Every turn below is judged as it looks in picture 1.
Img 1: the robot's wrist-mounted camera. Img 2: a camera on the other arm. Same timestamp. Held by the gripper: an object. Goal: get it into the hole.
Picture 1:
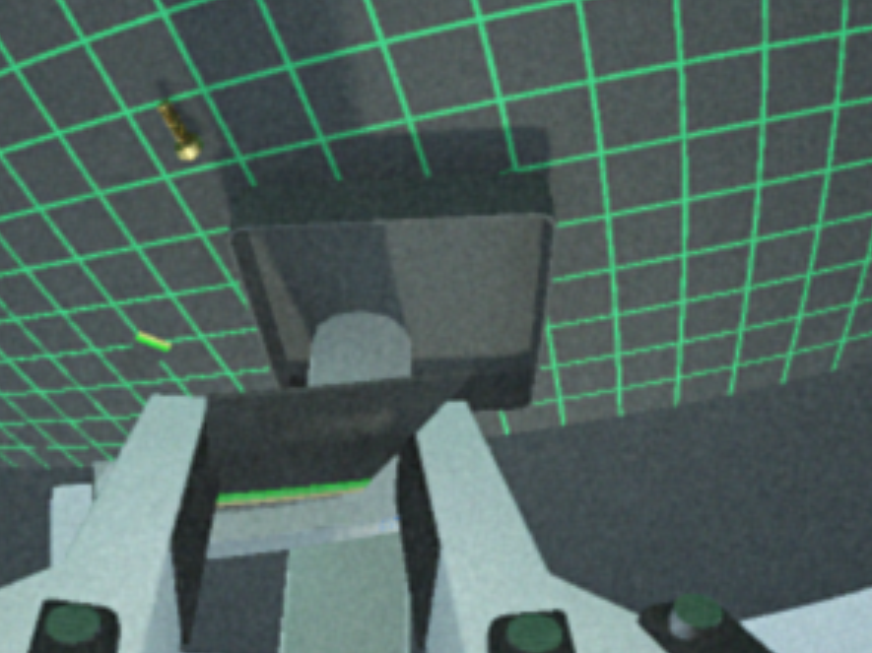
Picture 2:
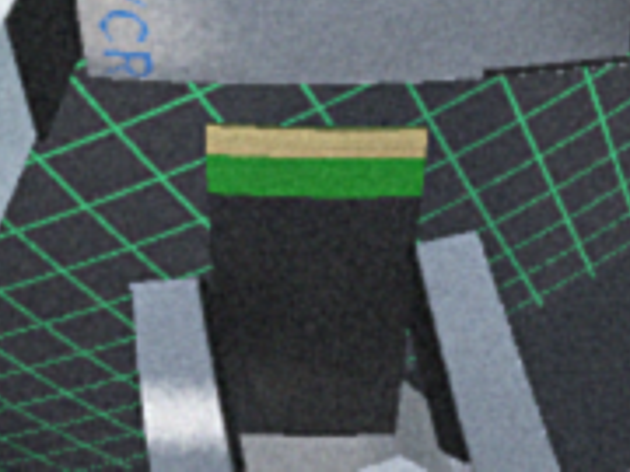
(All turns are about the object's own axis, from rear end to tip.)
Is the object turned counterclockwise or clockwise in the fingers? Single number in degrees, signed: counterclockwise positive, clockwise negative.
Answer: 9
